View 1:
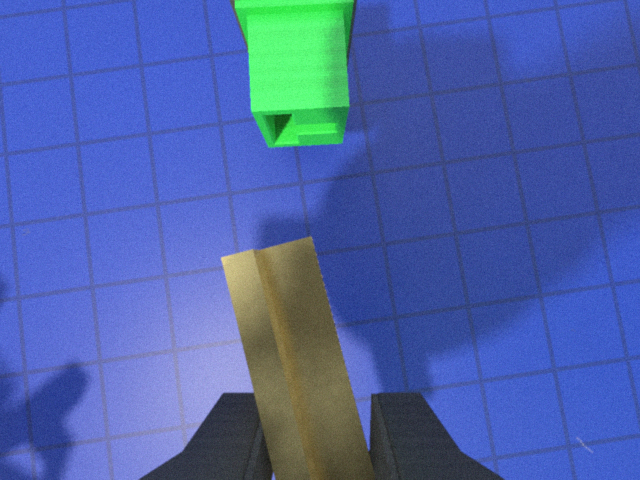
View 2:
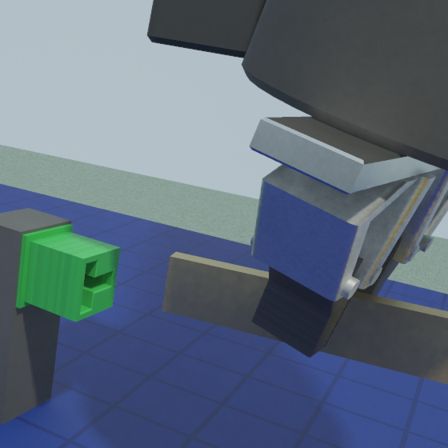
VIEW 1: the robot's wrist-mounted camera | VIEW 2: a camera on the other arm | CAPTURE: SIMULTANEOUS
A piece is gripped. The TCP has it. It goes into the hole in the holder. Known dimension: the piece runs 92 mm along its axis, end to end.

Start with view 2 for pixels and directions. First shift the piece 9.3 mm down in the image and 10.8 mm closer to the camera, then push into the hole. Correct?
Not yet. That move goes the wrong way. Tilt the piece's rear end 5 degrees down in the image and 11 degrees closer to the camera, pivoting on its tip. Shift the piece 9.3 mm down in the image and 10.8 mm farther from the camera. Then guide it straight in.
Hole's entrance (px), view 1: (303,129)
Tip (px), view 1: (273,247)
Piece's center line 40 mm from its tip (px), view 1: (325,451)
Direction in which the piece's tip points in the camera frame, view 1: [-0.26, -0.96, 0.06]
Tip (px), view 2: (174,276)
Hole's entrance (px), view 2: (98,283)
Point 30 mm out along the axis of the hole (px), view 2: (182,313)
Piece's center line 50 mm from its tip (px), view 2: (364,321)
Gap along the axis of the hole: 28.9 mm
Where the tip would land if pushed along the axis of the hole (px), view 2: (91,250)
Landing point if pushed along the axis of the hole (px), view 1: (266,105)
